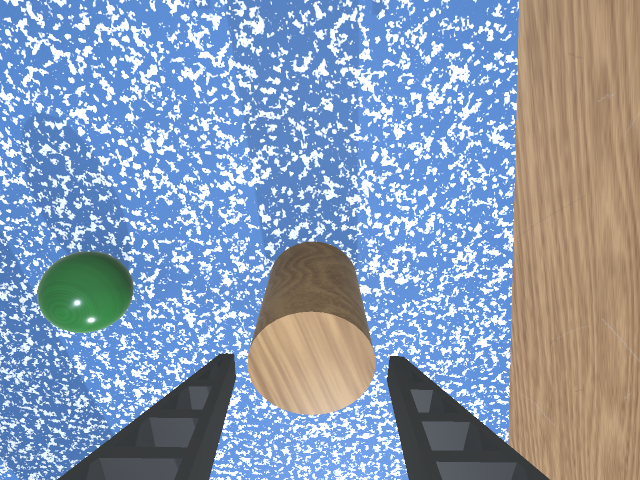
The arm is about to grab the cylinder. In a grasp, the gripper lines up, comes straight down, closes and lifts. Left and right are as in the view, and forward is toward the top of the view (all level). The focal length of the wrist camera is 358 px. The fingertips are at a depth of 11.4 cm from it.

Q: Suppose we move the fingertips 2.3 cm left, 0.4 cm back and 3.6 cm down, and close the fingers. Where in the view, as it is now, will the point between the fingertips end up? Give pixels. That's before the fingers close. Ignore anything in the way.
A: (257, 314)

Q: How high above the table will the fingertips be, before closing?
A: 1.9 cm

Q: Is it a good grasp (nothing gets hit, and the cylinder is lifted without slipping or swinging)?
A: No.

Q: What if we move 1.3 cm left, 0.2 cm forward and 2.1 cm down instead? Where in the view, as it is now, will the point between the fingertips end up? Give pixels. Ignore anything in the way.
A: (276, 323)

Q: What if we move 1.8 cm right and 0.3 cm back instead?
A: (366, 374)

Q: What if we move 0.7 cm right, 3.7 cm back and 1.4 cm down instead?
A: (332, 418)

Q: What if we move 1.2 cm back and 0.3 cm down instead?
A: (312, 388)
